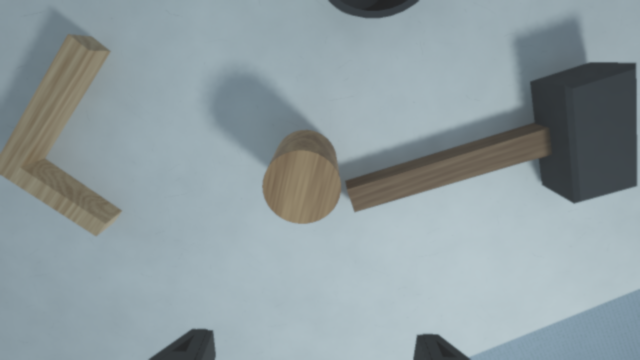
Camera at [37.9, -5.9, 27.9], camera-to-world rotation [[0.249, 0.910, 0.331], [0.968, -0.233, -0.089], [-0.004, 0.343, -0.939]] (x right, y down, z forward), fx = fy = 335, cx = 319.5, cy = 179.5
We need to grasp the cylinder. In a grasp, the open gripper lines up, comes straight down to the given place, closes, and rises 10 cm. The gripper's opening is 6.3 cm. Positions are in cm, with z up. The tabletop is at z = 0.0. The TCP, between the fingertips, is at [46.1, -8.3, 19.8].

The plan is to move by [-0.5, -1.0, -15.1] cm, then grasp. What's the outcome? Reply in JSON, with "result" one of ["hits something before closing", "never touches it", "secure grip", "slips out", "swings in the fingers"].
{"result": "secure grip"}

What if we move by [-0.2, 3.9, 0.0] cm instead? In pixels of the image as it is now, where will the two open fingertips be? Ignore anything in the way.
[334, 313] and [540, 318]
